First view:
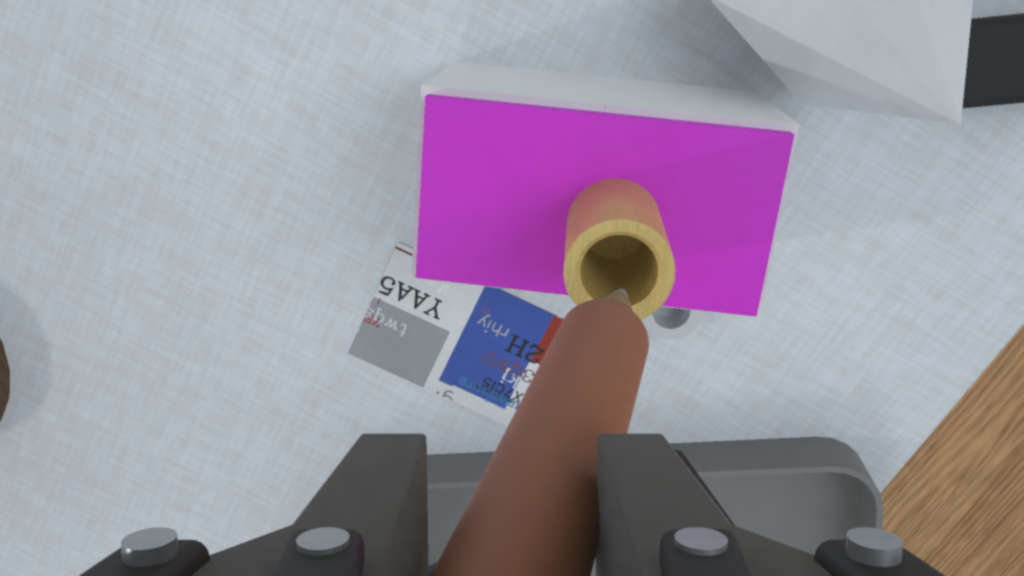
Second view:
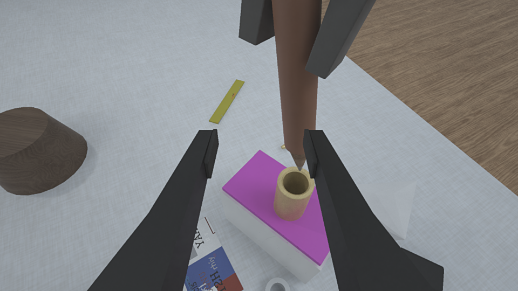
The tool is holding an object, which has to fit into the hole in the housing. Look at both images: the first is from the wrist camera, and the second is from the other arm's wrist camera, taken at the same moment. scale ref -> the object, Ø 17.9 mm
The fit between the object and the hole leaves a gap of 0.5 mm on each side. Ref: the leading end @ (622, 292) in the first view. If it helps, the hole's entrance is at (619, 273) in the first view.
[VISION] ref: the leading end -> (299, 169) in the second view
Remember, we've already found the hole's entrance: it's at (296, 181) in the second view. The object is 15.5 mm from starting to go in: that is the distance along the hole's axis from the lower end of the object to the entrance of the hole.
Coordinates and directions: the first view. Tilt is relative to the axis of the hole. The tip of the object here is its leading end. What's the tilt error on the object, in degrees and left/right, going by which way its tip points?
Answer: 9.9° right
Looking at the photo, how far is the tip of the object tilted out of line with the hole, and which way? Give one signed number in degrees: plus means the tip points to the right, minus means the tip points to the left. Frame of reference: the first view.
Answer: 9.9°
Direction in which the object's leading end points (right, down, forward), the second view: [0.13, 0.65, 0.75]
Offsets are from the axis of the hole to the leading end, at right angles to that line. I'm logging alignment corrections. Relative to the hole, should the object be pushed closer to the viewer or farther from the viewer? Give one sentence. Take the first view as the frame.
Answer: It should be pushed farther from the viewer.
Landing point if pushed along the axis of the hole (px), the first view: (619, 269)
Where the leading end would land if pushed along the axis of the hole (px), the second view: (296, 180)
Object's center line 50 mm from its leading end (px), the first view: (582, 395)
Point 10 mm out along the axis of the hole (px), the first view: (620, 287)
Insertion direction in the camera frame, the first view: [0.08, -0.35, 0.94]
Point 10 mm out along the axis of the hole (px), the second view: (298, 175)
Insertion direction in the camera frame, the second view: [-0.02, 0.59, 0.81]
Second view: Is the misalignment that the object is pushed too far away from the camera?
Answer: Yes
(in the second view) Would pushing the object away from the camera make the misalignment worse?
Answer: Yes
